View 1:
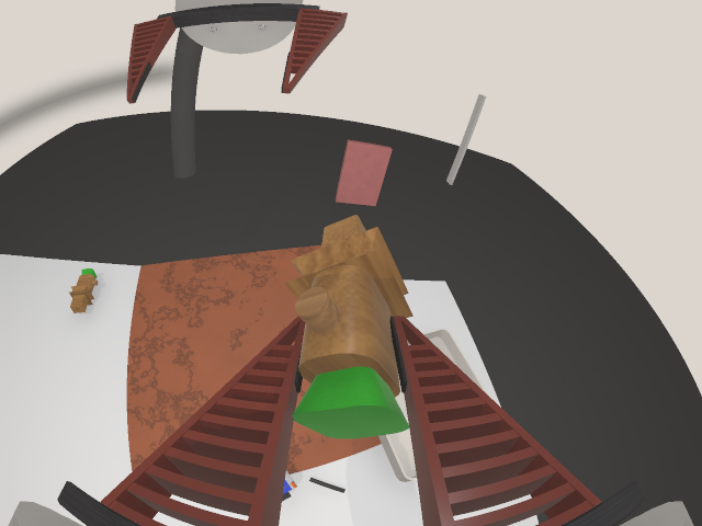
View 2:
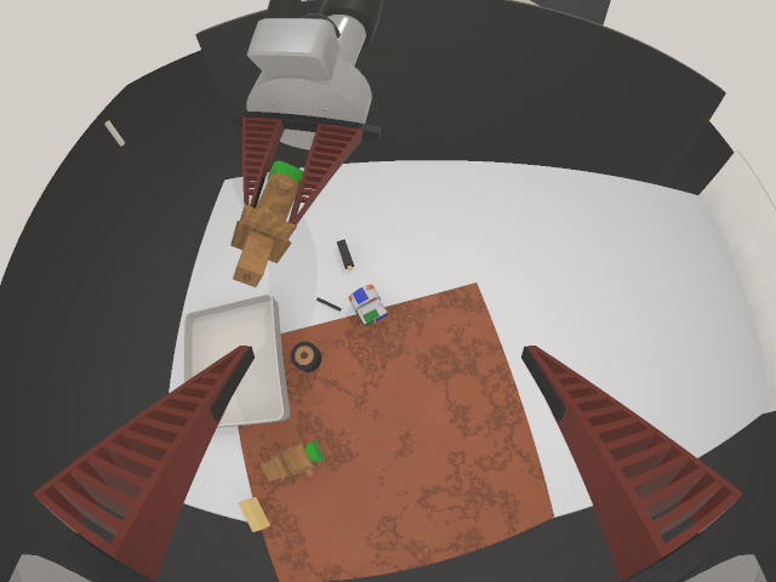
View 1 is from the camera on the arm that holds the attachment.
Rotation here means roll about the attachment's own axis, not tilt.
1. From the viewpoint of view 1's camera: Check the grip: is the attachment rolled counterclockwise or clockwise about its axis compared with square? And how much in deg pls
25° counterclockwise
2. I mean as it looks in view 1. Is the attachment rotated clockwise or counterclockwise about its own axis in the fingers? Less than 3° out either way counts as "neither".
counterclockwise
